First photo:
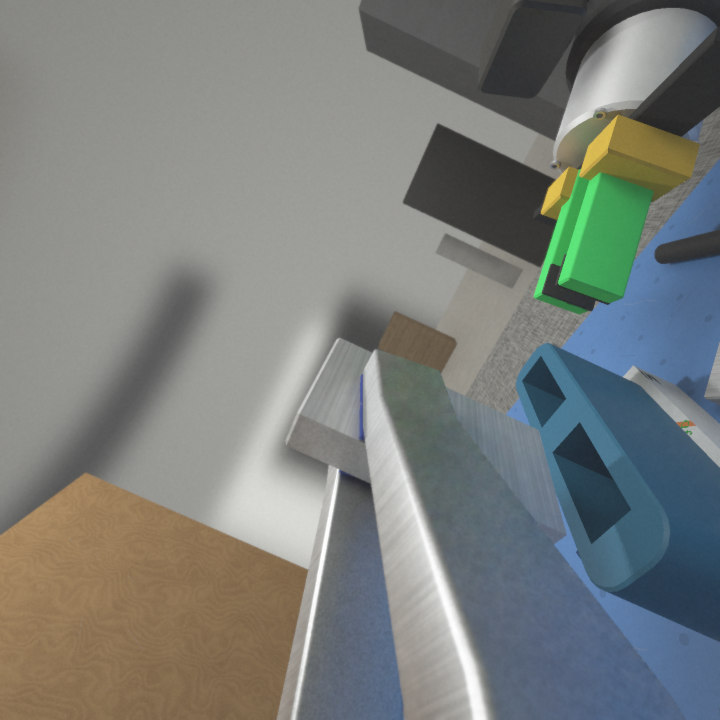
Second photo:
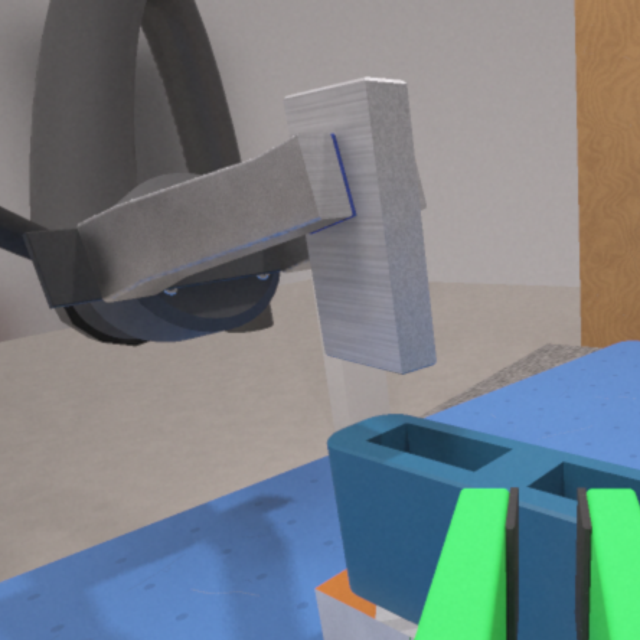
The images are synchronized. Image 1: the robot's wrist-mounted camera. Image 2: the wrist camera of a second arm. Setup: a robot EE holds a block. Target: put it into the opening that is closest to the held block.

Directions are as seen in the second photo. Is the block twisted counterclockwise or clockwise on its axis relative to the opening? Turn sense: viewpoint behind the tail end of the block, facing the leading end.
clockwise
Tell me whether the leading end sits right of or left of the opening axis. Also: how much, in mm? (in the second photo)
left, 13 mm
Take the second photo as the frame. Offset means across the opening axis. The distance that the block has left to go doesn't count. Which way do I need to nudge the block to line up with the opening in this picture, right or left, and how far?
Right, 13 mm
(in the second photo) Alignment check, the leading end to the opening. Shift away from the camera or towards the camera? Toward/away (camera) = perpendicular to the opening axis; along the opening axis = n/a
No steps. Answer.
towards
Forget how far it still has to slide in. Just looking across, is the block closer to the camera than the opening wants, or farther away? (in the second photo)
farther away
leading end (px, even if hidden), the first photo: (539, 487)
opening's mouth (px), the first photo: (584, 476)
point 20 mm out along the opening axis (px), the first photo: (530, 451)
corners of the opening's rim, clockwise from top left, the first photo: (579, 421), (631, 509), (591, 544), (552, 452)
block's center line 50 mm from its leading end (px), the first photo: (381, 415)
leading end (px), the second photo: (379, 360)
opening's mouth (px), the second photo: (437, 444)
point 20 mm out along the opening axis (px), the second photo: (430, 377)
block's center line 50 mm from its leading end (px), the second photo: (353, 176)
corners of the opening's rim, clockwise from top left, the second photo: (364, 440), (406, 422), (513, 449), (474, 472)
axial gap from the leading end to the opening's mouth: 23 mm
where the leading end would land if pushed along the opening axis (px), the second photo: (388, 433)
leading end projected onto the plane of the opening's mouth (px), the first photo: (610, 519)
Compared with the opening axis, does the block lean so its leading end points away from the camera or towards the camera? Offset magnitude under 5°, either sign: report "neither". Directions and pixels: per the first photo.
neither
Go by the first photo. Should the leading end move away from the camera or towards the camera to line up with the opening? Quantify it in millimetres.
away, 17 mm
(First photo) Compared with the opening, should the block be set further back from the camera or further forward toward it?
Further back
